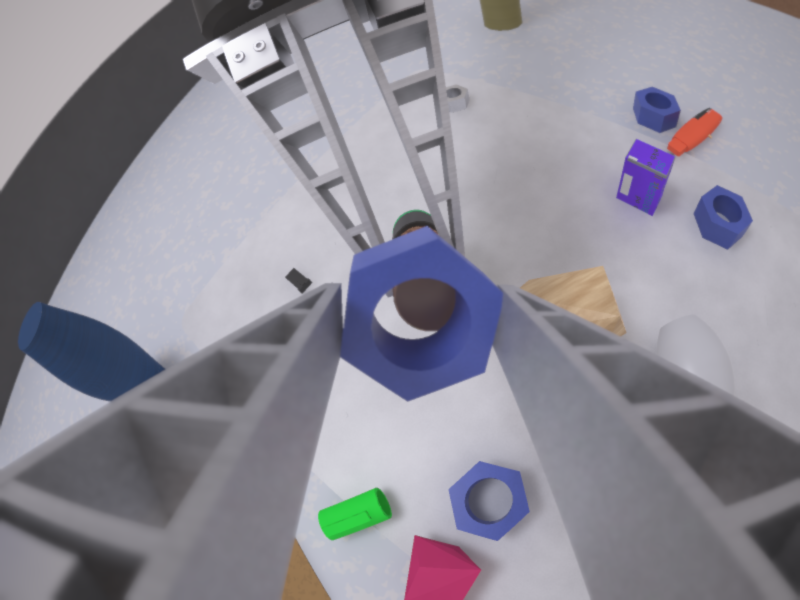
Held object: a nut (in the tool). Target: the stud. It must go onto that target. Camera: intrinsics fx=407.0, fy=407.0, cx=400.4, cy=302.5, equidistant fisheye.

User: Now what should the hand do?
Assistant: Tilt the nut's back end 3.6 degrees to the left, pivoting on its leading end. Shift the nut 5.3 mm to the right and 1.1 mm away from the viewer. Then push it straight on.
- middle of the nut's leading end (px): (414, 300)
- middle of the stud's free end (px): (431, 297)
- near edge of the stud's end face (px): (426, 262)
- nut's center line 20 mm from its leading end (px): (421, 325)
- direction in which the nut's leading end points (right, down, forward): [-0.07, -0.33, 0.94]
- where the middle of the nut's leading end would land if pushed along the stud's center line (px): (413, 296)
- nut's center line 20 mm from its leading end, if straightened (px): (416, 325)
